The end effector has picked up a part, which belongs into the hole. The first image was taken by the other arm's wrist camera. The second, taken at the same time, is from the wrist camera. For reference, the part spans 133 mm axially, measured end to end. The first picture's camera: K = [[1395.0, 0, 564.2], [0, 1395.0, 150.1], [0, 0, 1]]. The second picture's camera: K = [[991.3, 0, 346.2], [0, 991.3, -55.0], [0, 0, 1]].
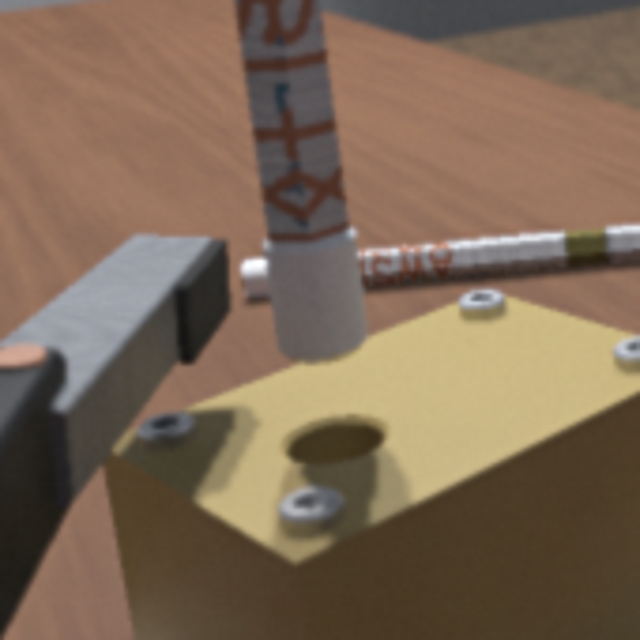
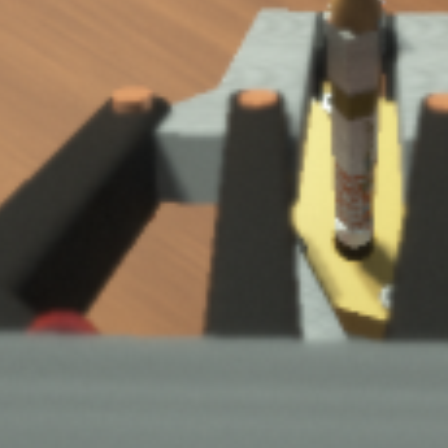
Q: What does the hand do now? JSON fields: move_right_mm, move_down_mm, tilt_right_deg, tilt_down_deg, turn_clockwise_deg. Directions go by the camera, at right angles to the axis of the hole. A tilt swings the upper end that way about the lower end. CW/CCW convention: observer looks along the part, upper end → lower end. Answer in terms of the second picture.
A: {"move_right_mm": 0.0, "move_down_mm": 0.2, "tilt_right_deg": 0, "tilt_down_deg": 0, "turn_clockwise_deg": 0}
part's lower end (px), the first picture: [324, 350]
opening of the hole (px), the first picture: [335, 438]
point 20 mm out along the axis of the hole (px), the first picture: [311, 261]
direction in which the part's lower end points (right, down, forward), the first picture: [0.08, 0.97, 0.25]
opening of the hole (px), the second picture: [354, 240]
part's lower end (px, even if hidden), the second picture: [354, 228]
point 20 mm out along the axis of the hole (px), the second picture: [354, 217]
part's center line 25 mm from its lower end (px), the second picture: [355, 197]
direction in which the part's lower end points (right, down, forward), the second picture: [0.01, 0.52, 0.85]
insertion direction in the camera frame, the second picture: [0.01, 0.52, 0.85]
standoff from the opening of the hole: 10.1 mm
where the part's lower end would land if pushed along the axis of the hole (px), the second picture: [354, 239]
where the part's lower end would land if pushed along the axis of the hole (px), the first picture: [336, 438]
